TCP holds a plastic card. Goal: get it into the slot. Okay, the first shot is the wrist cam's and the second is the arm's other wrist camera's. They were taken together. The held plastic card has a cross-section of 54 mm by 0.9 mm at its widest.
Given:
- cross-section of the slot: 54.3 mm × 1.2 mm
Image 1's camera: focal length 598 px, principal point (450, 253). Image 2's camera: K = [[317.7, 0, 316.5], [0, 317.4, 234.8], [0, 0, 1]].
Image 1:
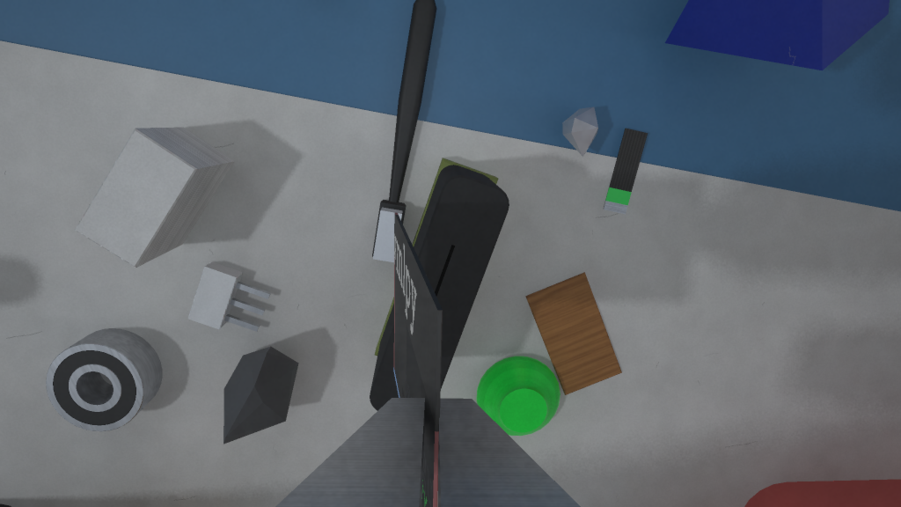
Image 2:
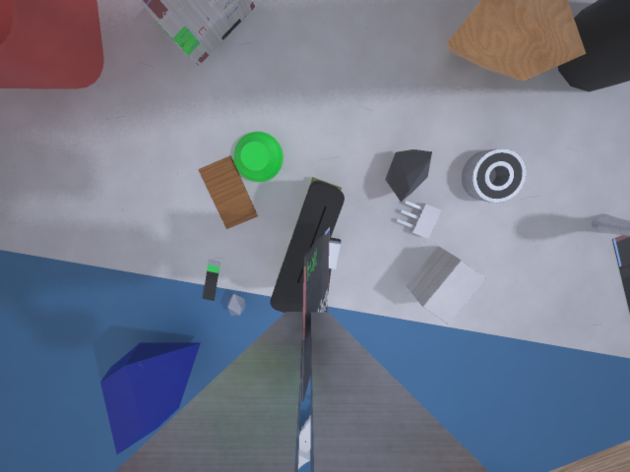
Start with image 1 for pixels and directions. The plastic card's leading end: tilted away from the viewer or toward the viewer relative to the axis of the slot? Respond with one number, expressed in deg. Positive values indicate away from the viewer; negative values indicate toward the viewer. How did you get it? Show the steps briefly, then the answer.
Leading end at (395, 294)
50 mm back along its center line: (413, 362)
If it were straight, that would be at (385, 353)
The difference has a component of 8.6 px away from the viewer
At about 3.89 px/mm, that's 8.6 / 3.89 = 2.2 mm
Its back end leans asin(2.2 / 50) = 3° that way, so its leading end points toward the viewer
Answer: -3
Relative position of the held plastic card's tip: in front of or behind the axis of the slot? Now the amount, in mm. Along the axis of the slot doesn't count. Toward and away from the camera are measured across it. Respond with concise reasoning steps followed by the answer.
Image 1: leading end at (395, 294), slot at (427, 317)
Image 2: leading end at (327, 269), slot at (311, 245)
Let g be the gap along the axis, d the offset away from image 1's camera, and s the offset to the right in image 1
s ≈ -11.1 mm
In image 1 it looks -7.4 mm out along the axis: 0.32 g + 0.95 d + 0.08 s = -7.4
In image 2 it looks 14.2 mm out along the axis: 0.23 g - 0.97 d - 0.01 s = 14.2
Solving: g = 13.4 mm, d = -11.4 mm
Answer: 11.4 mm in front
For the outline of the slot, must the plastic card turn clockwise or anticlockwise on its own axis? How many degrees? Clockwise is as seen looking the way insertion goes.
18° clockwise
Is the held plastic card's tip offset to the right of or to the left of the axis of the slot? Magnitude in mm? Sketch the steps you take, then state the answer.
Leading end at (395, 294), slot at (427, 317)
Gap along the axis ≈ 13.4 mm
Pushed straight in, it lands at (397, 283)
Its miss has a component of 32.1 px to the left
Scale that way ≈ 2.89 px/mm
Offset = 32.1 / 2.89 = 11.1 mm
Answer: 11.1 mm left
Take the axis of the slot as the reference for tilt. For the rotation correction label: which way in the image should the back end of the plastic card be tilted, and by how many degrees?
Left, 8°
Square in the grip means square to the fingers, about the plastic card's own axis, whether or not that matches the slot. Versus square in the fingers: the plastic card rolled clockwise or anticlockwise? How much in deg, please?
0°
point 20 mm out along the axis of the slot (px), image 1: (427, 337)
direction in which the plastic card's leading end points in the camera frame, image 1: [-0.18, -0.26, 0.95]
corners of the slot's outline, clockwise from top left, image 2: (324, 207), (326, 208), (299, 281), (297, 281)
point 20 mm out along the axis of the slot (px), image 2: (310, 253)
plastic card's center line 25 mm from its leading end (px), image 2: (323, 281)
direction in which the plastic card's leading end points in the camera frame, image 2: [0.13, -0.14, 0.98]
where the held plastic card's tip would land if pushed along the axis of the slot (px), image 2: (327, 263)
